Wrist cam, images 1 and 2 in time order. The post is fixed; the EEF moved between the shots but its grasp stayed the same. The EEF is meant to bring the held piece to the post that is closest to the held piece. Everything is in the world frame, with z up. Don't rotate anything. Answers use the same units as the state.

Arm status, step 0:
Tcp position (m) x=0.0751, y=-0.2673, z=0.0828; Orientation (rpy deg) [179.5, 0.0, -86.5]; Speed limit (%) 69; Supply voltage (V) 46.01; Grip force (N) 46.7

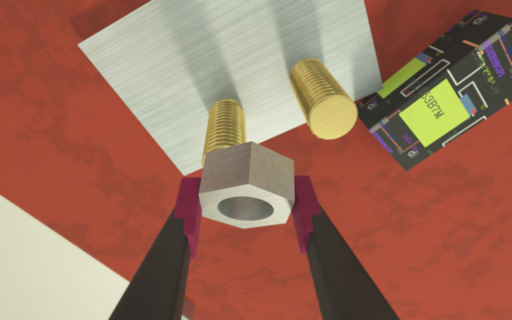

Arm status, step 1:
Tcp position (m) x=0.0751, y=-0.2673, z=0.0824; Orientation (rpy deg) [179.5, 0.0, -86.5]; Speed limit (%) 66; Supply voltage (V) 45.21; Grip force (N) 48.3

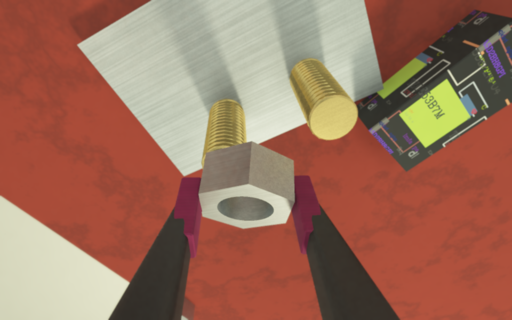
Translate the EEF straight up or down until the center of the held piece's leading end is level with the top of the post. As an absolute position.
x=0.0751, y=-0.2673, z=0.0727
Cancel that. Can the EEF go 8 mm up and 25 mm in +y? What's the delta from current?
x=0.0000, y=0.0250, z=0.0080
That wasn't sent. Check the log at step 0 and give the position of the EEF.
x=0.0751, y=-0.2673, z=0.0828
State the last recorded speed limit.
66%
